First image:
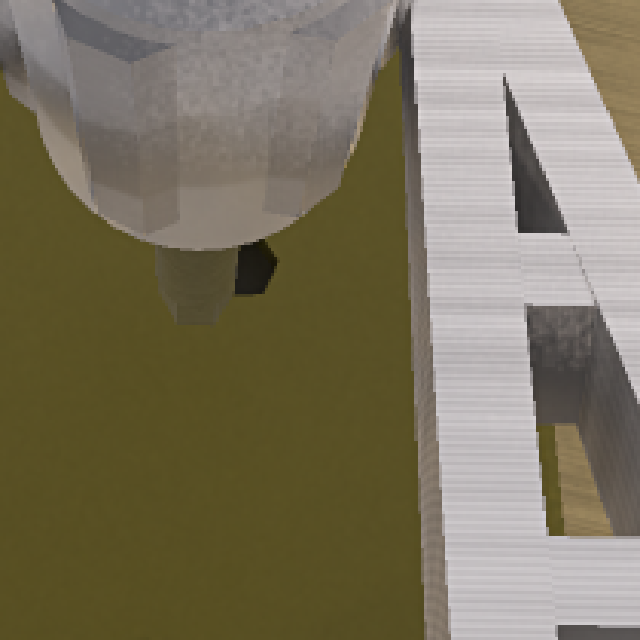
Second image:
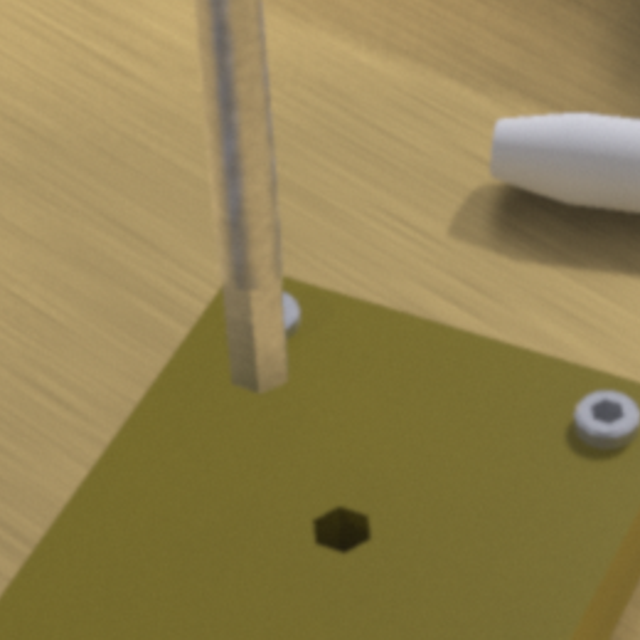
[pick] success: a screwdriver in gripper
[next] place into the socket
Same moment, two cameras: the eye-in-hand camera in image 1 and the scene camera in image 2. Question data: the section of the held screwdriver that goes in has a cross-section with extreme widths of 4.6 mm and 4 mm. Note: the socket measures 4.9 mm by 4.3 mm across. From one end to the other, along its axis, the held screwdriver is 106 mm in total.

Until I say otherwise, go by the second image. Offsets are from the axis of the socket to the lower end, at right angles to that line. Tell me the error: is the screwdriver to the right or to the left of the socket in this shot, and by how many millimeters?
To the left, 5 millimeters

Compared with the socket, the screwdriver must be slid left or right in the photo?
Right

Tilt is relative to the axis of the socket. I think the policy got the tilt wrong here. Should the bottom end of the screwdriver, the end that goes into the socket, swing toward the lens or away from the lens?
away

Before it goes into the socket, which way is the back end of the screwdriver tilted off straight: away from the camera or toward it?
The back end is tilted 2° away from the camera.

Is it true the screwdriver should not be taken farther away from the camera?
No

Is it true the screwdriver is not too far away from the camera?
Yes

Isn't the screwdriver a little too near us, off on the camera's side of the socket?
Yes

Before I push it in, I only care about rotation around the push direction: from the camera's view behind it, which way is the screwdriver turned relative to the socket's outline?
Clockwise

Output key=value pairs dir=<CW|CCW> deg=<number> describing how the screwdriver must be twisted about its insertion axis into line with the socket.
dir=CCW deg=5
